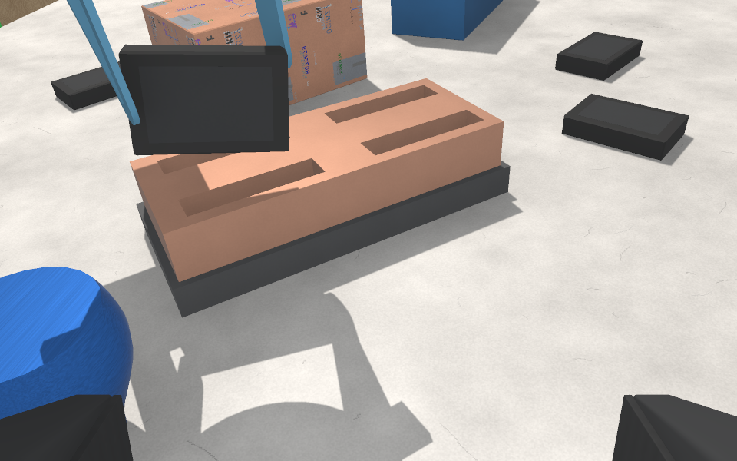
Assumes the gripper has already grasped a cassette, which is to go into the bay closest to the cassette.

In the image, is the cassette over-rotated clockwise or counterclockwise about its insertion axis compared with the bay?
clockwise
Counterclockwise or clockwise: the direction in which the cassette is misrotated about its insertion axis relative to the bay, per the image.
clockwise
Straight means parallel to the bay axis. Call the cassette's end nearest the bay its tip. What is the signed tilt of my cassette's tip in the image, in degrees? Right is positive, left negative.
-8.2°
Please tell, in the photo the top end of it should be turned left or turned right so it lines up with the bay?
left
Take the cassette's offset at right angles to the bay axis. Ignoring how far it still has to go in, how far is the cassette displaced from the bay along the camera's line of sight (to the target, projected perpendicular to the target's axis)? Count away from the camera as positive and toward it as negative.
-2.3 mm
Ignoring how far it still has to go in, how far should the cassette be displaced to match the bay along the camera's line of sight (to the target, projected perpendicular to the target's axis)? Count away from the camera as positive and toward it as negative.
+2.3 mm
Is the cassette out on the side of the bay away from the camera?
No
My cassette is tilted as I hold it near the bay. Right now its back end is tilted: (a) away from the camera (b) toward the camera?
a
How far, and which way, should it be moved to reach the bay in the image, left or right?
11.9 mm right
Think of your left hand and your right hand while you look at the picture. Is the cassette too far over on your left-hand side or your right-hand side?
It's too far over on the left-hand side.
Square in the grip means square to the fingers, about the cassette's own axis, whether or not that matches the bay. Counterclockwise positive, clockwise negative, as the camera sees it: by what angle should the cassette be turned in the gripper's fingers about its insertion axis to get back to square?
21.3°
